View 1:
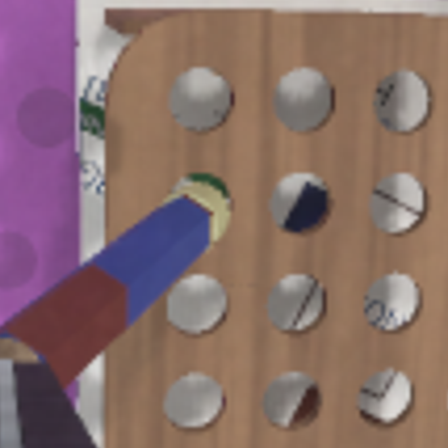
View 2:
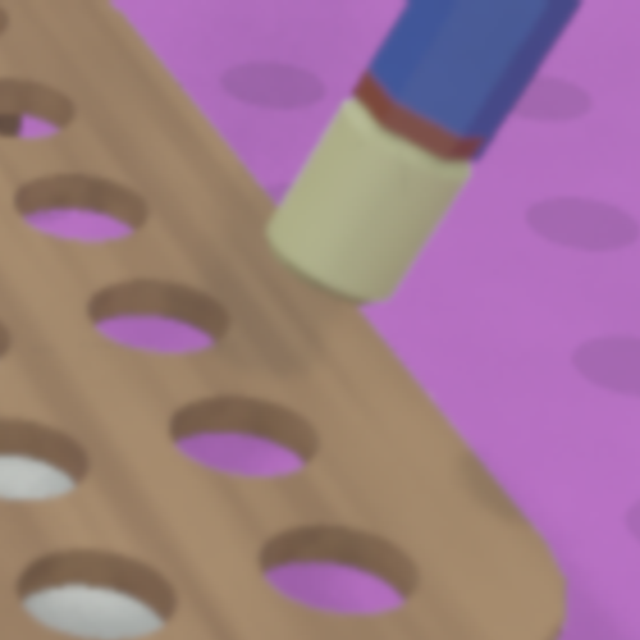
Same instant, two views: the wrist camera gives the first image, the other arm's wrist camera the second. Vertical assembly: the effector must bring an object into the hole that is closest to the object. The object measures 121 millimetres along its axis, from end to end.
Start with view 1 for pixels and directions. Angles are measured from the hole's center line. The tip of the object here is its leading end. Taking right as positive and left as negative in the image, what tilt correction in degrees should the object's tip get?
-22°
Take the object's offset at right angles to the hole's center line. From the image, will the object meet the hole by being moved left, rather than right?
No
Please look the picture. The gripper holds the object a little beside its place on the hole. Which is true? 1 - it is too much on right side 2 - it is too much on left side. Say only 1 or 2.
2
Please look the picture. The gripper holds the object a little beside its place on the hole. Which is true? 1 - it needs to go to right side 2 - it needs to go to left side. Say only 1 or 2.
1
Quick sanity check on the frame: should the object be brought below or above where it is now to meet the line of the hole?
Below
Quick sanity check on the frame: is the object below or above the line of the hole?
Above
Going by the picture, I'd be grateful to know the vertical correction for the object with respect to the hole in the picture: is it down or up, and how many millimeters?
Down, 2 mm
